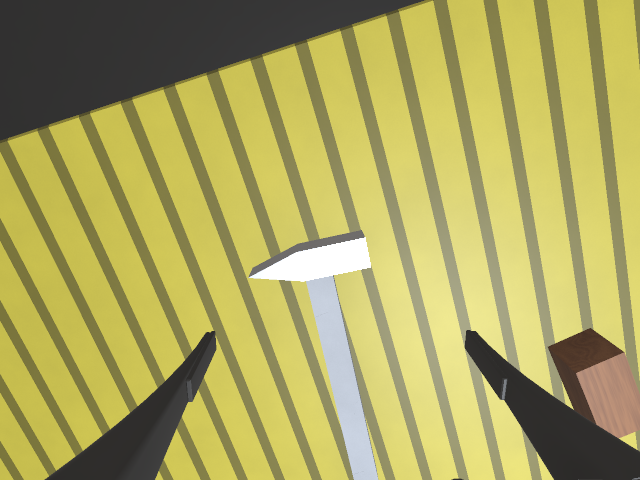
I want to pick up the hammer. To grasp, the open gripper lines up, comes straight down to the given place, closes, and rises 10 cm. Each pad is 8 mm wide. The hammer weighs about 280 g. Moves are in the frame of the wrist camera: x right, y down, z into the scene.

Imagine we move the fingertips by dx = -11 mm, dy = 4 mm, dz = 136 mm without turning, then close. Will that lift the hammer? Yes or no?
Yes

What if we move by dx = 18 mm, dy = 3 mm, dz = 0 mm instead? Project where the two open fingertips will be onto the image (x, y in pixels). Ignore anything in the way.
(260, 347) and (509, 346)

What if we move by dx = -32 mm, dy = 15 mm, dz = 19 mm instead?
(155, 363) and (379, 361)

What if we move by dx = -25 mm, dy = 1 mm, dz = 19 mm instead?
(171, 332) and (396, 331)

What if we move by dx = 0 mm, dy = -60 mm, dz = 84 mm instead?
(251, 207) and (416, 207)

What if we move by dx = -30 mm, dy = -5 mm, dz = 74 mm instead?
(196, 300) and (369, 300)

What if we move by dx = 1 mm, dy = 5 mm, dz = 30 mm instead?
(234, 335) and (445, 334)

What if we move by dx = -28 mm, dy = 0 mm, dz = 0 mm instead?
(146, 339) and (396, 338)

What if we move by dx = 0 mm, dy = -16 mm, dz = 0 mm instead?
(216, 299) and (465, 298)
